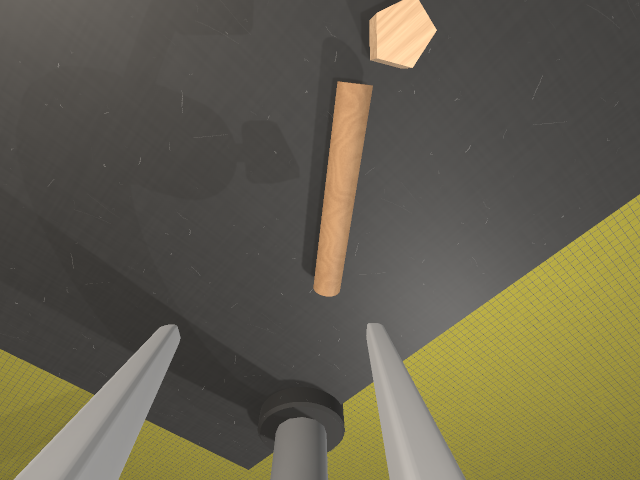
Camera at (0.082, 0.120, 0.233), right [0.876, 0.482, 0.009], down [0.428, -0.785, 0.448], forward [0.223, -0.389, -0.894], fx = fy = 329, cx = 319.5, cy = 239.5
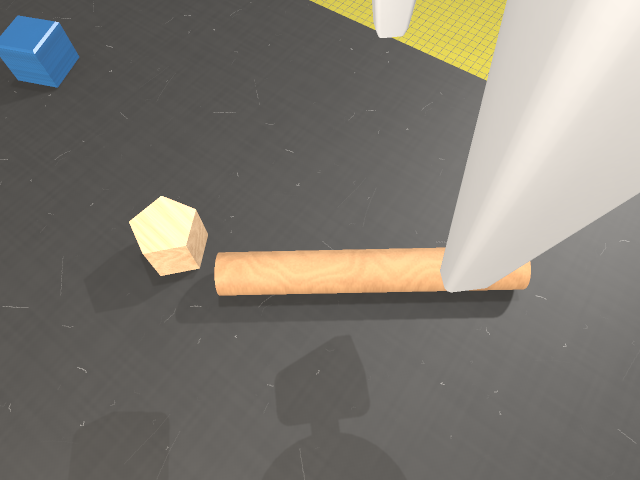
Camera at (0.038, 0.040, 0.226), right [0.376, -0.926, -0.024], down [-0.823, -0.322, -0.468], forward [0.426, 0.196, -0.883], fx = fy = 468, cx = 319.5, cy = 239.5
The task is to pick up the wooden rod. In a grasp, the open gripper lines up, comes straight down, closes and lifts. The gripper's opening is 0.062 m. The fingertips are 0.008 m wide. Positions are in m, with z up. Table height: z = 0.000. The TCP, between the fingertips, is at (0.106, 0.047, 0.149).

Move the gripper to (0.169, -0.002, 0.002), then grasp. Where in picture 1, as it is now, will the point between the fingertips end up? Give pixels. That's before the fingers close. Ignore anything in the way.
(338, 275)

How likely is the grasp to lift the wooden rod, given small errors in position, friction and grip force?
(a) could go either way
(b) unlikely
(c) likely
c

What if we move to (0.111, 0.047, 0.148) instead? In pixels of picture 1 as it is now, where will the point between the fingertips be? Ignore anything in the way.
(286, 335)

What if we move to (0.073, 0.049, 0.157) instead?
(167, 305)

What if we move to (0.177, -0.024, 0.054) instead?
(336, 341)

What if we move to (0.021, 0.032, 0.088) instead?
(106, 191)
